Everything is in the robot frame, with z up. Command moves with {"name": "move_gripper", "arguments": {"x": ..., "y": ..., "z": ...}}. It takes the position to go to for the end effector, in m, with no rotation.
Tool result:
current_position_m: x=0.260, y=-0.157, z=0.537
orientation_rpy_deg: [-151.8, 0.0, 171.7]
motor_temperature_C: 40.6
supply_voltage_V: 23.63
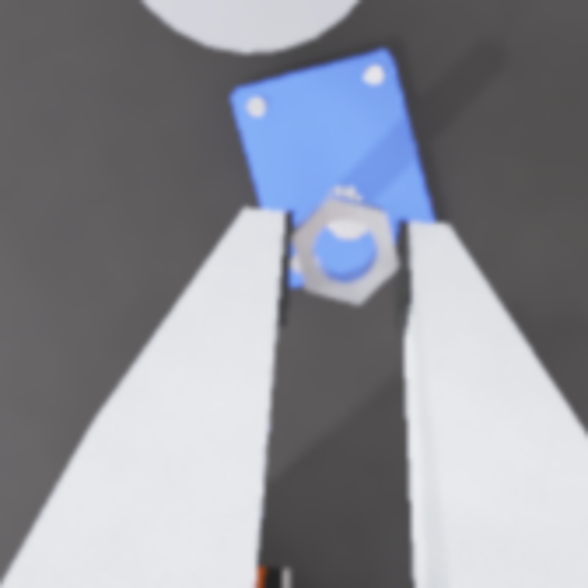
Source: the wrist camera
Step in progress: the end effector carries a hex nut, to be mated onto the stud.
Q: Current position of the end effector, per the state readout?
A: x=0.260, y=-0.157, z=0.537

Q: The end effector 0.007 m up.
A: {"name": "move_gripper", "arguments": {"x": 0.260, "y": -0.157, "z": 0.544}}

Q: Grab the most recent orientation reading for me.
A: [-151.8, 0.0, 171.7]
